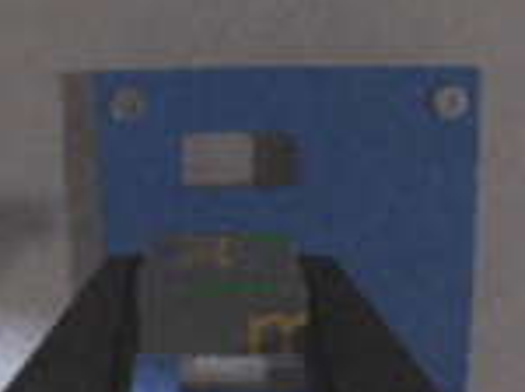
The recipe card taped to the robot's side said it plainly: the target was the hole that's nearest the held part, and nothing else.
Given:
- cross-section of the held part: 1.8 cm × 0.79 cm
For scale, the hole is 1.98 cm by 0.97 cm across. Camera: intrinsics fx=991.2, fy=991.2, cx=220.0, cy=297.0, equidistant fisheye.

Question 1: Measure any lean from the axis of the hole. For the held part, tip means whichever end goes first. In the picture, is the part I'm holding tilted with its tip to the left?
Yes
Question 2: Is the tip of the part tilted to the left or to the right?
The tip is tilted to the left.
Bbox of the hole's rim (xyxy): [180, 132, 300, 191]
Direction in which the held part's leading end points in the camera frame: [0.00, -0.29, 0.96]
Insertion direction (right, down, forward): [0.05, -0.29, 0.95]
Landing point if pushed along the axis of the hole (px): (233,198)
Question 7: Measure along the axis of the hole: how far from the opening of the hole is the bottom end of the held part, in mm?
Unclear from nearly end-on: probably 29 to 46 mm. A look from the side would help.
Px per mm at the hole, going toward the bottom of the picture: 5.9
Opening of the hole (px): (240,162)
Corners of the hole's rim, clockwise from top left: (180,134), (299,132), (300,190), (181,191)
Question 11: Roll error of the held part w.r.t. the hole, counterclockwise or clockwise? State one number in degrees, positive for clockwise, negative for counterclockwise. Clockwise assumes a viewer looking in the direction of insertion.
1
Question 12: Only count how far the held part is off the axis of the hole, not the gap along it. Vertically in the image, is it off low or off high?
Low
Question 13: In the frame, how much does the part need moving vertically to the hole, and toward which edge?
6.2 mm, toward the top edge
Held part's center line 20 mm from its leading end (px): (220,310)
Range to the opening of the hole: 16.5 cm
